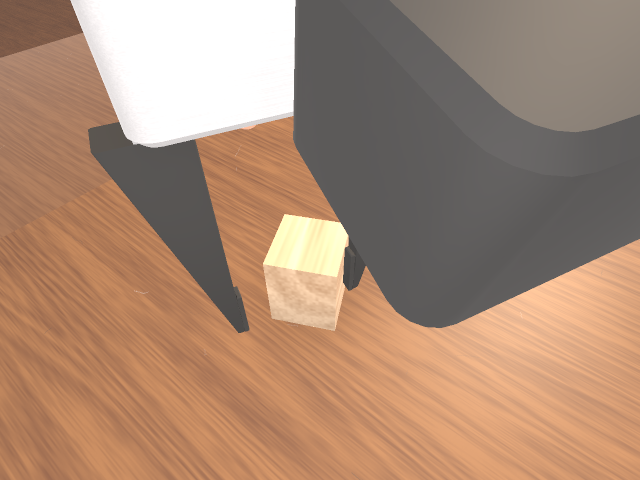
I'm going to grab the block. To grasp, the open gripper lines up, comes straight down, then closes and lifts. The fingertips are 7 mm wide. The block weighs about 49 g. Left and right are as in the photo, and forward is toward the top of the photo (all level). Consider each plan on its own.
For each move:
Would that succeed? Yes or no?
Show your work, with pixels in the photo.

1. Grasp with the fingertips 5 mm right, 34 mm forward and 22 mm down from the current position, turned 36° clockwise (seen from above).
Open fingertips: [267, 273] and [354, 286]
Their height above the table: 19 mm
Way in: clear.
The fingers overlap it by 32 mm from their tips.
Width at the pads: 39 mm
Once gripped, the pads press on it head-on.
Weight: about 49 g
Center of mass: [309, 272], 1 mm horizontally from the middle of where it's gripped
The pads can hold that.
Answer: Yes

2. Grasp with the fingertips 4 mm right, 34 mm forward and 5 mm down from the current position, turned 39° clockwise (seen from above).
Open fingertips: [264, 253] and [354, 270]
Their height above the table: 36 mm
Way in: clear.
The fingers overlap it by 16 mm from their tips.
Width at the pads: 39 mm
Once gripped, the pads press on it head-on.
Weight: about 49 g
Center of mass: [309, 272], 1 mm horizontally from the middle of where it's gripped
The pads can hold that.
Answer: Yes

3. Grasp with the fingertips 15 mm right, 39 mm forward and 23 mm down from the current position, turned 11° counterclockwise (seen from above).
Open fingertips: [289, 295] and [359, 255]
Their height above the table: 18 mm
Way in: a finger hits the block at [288, 261].
Answer: No

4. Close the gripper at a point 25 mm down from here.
Open fingertips: [254, 350] and [343, 313]
Their height above the table: 16 mm
Way in: clear.
The fingers overlap it by 35 mm from their tips.
They only catch its edge, so the first finger pushes it aside.
Answer: No

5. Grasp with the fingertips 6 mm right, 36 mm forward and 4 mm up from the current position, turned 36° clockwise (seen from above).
Open fingertips: [264, 241] and [358, 254]
Their height above the table: 45 mm
Way in: clear.
The fingers overlap it by 6 mm from their tips.
Width at the pads: 39 mm
Once gripped, the pads press on it head-on.
Weight: about 49 g
Center of mass: [309, 272], 3 mm horizontally from the middle of where it's gripped
The pads can hold that.
Answer: Yes

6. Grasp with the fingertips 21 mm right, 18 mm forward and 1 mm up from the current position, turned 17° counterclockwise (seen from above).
Open fingertips: [301, 304] and [373, 251]
Their height above the table: 42 mm
Way in: clear.
The fingers overlap it by 9 mm from their tips.
They only catch its edge, so the first finger pushes it aside.
Answer: No
